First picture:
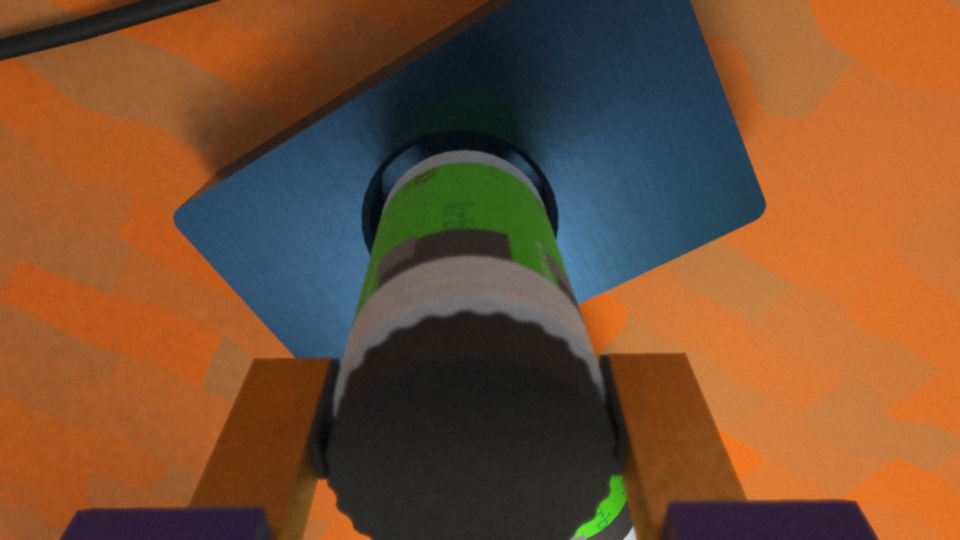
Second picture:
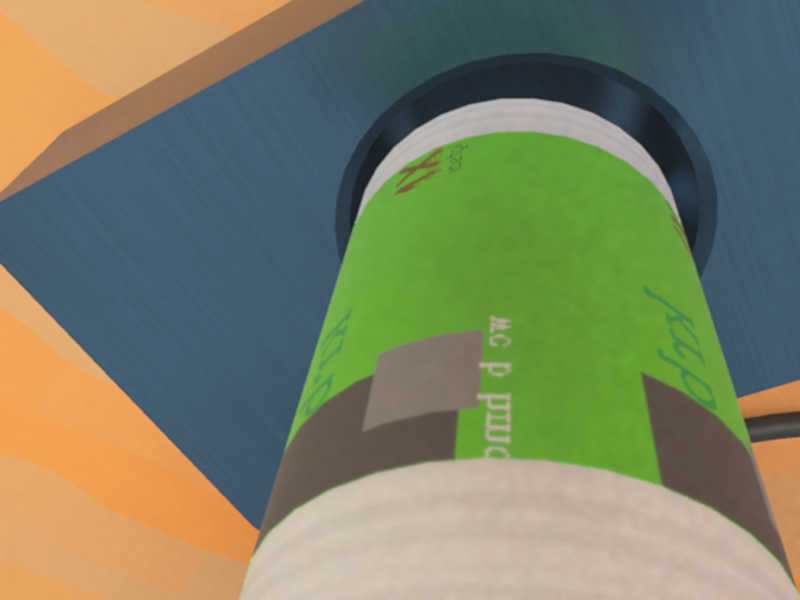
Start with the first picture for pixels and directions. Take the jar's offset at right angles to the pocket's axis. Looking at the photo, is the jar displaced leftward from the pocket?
No
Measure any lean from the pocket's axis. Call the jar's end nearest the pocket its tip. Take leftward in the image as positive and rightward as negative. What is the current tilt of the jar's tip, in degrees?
2°
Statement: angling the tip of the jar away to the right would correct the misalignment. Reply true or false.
true
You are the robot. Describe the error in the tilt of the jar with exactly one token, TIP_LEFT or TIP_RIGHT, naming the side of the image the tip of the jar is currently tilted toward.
TIP_LEFT
